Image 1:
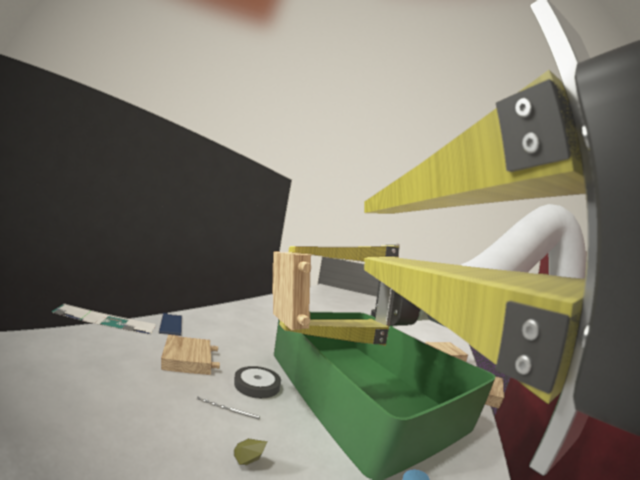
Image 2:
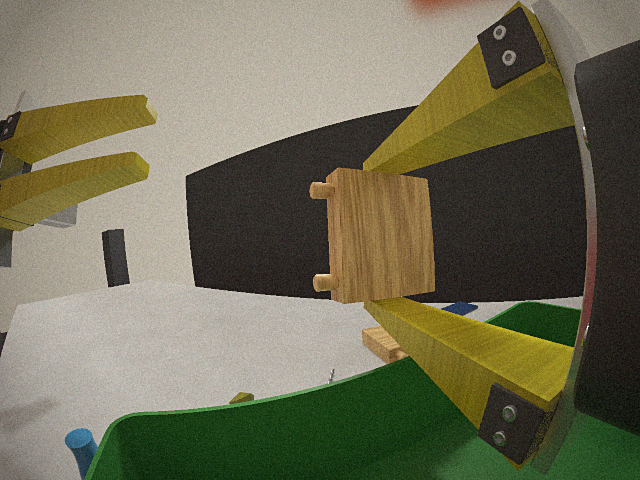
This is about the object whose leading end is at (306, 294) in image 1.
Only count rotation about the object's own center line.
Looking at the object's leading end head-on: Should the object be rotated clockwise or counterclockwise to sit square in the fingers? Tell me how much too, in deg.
Clockwise, 6°

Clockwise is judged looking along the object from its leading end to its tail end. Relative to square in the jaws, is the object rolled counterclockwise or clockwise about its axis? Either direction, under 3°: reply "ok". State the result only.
Counterclockwise
